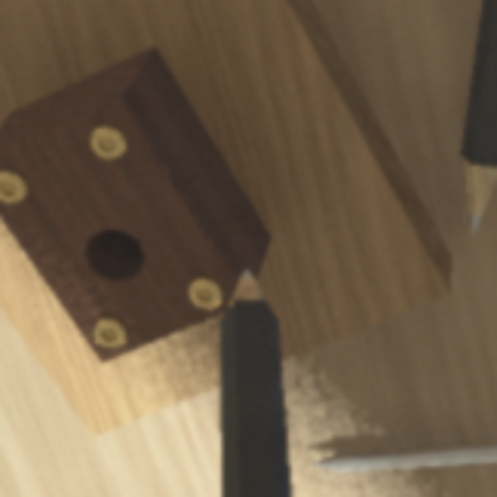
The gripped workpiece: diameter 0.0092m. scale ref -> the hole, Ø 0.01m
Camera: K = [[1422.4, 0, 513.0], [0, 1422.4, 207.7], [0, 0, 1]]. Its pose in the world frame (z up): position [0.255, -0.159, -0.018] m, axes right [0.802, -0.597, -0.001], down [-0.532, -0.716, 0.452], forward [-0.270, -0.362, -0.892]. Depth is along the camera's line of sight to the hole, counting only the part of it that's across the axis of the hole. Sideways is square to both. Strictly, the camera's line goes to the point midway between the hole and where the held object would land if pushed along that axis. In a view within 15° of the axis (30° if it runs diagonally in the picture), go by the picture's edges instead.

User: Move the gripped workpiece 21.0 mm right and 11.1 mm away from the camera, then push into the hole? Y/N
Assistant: No. That move goes the wrong way. Tilt the gripped workpiece's tail end 9.6 deg left and 4.9 deg away from the camera, pivoting on its leading end. Move the gripped workpiece 21.0 mm left and 11.1 mm away from the camera. Then push it straight in.
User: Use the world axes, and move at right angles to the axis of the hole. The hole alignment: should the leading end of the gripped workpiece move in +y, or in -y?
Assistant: +y
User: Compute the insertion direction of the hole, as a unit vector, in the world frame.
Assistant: [0.00, 0.00, -1.00]
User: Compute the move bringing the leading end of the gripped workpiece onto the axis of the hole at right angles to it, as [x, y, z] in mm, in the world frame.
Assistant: [-19.6, 13.5, 0.0]
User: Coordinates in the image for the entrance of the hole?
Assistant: (114, 256)
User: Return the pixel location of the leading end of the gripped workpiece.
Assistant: (247, 272)
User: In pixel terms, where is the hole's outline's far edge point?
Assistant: (105, 279)
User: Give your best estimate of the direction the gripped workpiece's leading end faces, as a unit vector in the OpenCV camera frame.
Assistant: [-0.19, -0.44, 0.88]
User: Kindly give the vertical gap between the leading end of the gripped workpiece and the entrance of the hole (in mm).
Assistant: 7.0
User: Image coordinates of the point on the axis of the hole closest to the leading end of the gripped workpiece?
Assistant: (104, 277)
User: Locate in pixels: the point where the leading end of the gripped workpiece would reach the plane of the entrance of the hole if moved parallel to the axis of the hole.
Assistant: (253, 252)
